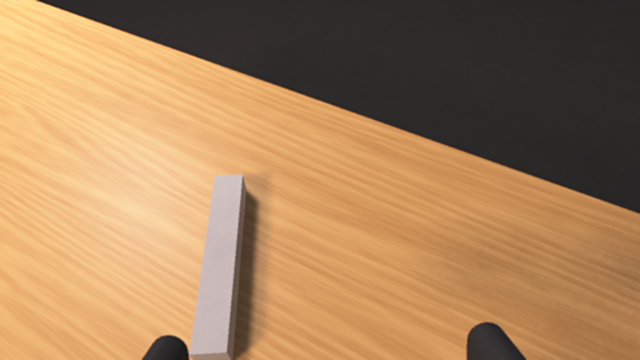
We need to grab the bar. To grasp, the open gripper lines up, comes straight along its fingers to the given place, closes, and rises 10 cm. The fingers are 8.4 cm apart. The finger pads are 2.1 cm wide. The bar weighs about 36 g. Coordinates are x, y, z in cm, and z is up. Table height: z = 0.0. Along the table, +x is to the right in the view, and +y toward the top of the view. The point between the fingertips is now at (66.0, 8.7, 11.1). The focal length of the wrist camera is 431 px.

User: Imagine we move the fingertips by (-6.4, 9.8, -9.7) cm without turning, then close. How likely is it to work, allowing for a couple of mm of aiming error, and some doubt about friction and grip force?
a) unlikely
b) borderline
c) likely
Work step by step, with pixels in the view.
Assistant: Open fingertips: (158, 249) and (292, 244)
Their height above the table: 1.5 cm
Way in: clear.
The fingers overlap it by 1.5 cm from their tips.
Width at the pads: 1.9 cm
Once gripped, the pads press on it head-on.
Weight: about 36 g
Center of mass: (222, 257)
The pads can hold that.
Answer: c
